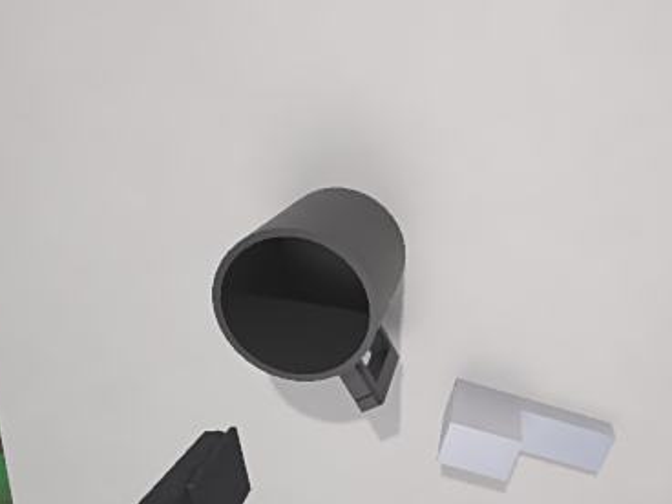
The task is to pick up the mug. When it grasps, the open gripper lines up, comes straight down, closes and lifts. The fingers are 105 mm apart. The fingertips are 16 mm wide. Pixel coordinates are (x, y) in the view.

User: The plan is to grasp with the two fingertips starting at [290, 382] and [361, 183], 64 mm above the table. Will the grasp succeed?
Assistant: Yes
